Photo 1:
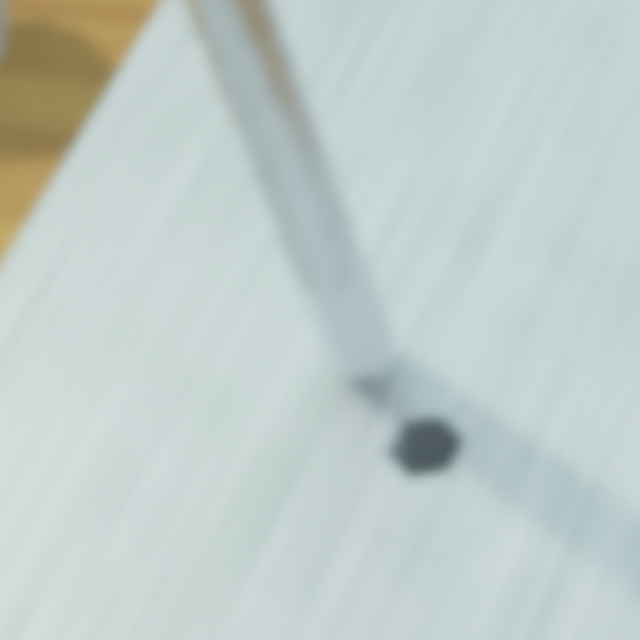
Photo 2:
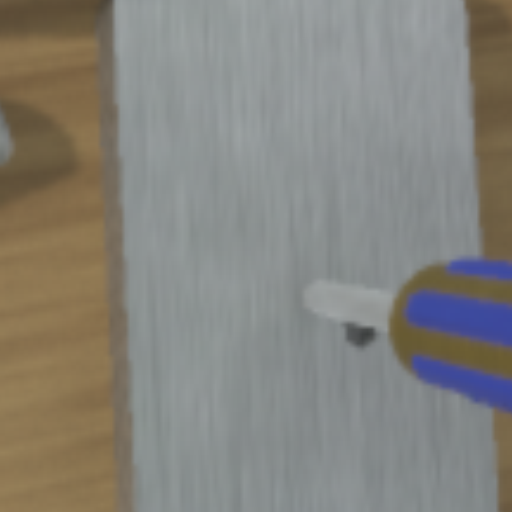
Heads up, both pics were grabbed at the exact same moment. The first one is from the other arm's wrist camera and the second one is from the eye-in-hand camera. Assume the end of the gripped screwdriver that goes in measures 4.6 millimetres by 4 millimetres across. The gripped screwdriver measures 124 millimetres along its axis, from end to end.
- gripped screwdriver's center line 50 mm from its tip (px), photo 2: (442, 323)
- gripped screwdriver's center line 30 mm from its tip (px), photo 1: (252, 62)
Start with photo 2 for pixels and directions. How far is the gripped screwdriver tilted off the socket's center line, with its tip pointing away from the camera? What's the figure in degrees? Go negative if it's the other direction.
3
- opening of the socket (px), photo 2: (360, 330)
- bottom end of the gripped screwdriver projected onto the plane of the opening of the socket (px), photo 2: (315, 297)
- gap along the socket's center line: 1.3 mm
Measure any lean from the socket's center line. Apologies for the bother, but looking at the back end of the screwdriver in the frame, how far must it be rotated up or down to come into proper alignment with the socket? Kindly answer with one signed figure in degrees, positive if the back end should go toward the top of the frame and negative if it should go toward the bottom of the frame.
+6°
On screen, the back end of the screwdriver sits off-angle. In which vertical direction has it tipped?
Down
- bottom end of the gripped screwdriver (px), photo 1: (361, 352)
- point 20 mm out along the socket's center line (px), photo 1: (389, 240)
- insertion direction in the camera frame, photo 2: [-0.36, 0.13, 0.92]
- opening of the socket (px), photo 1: (424, 446)
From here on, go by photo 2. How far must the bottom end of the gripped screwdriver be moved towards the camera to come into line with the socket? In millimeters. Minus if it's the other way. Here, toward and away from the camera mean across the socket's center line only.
-5.6
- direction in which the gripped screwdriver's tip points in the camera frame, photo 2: [-0.32, 0.02, 0.95]
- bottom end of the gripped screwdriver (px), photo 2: (318, 297)
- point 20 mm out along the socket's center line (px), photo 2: (413, 323)
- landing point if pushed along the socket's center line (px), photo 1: (363, 364)
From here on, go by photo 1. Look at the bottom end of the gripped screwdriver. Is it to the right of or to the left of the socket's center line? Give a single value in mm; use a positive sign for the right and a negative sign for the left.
-2.8
